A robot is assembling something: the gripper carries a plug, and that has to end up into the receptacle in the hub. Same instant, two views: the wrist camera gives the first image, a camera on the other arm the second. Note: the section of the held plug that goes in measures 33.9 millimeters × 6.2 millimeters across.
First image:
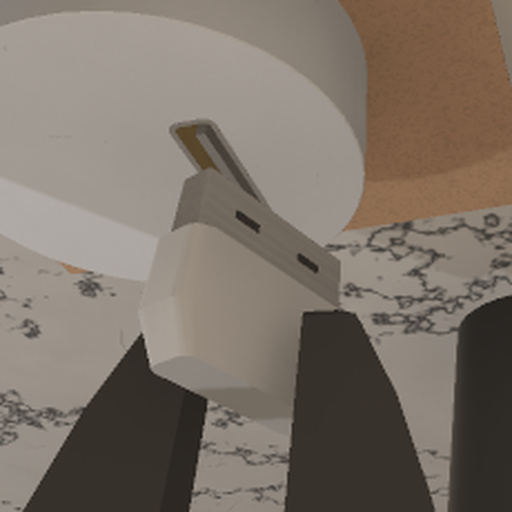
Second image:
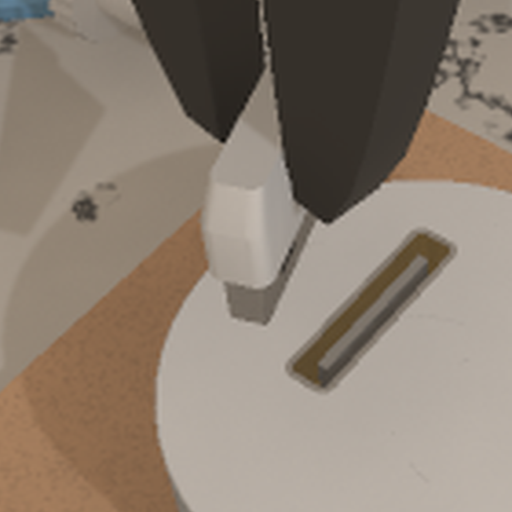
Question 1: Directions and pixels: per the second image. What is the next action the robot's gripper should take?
Roll the plug 19 degrees clockwise, as seen from its back end. Shift the plug 12.4 mm right and 4.1 mm towards the camera. Then push it straight in.
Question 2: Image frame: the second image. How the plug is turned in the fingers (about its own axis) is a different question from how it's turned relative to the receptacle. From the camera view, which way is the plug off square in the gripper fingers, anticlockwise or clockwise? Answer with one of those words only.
anticlockwise
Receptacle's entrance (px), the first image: (229, 181)
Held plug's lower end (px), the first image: (267, 222)
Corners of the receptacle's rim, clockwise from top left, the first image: (172, 128), (208, 121), (278, 227), (247, 232)
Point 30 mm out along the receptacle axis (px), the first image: (196, 343)
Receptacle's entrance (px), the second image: (374, 307)
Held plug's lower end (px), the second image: (287, 238)
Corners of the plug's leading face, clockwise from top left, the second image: (305, 157), (342, 165), (268, 327), (228, 317)
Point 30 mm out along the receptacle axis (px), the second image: (366, 180)
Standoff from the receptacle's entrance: 14.1 mm
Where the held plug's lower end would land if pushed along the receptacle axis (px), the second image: (295, 294)
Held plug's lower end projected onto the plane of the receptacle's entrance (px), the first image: (277, 154)
